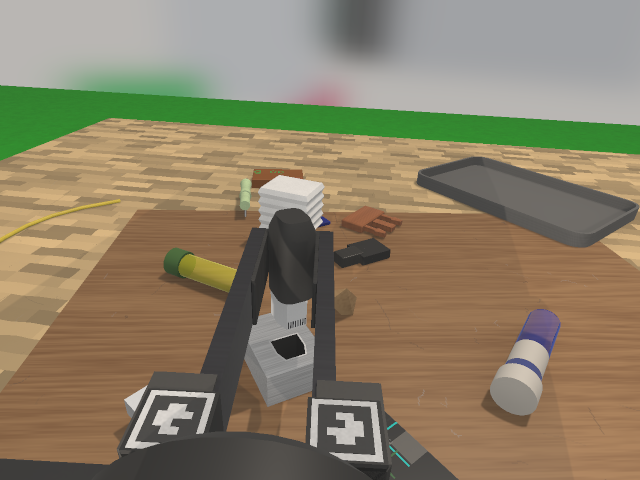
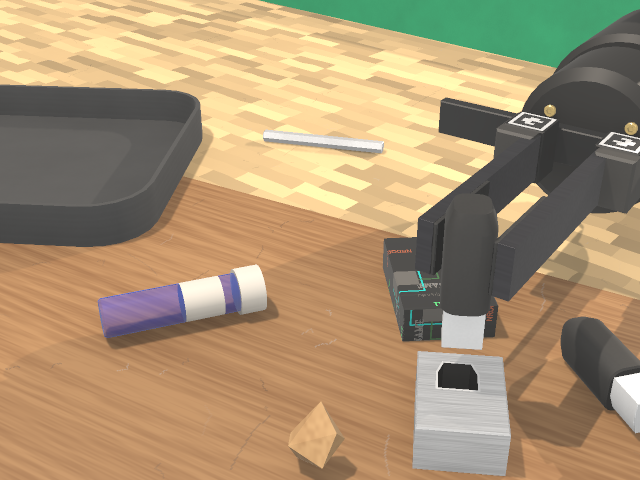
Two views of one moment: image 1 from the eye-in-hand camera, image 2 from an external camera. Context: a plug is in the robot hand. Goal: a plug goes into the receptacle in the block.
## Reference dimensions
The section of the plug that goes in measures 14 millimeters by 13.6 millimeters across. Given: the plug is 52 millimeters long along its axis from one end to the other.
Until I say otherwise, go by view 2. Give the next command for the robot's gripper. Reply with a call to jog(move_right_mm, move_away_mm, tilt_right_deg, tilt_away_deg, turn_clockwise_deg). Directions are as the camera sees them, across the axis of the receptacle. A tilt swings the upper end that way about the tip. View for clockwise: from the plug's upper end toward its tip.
jog(0.1, 0.0, 0, 0, 0)
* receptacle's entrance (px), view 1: (289, 347)
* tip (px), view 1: (290, 318)
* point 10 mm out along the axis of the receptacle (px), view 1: (289, 330)
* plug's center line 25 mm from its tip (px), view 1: (291, 272)
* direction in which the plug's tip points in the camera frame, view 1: [-0.04, 0.88, 0.46]
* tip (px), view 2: (461, 336)
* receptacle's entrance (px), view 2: (457, 376)
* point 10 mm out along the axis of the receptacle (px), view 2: (459, 353)
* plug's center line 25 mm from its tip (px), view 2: (466, 275)
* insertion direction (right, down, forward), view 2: [0.00, 0.87, 0.50]
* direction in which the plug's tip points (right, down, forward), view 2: [0.01, 0.87, 0.50]
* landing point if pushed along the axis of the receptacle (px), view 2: (457, 376)
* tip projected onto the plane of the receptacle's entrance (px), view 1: (289, 346)
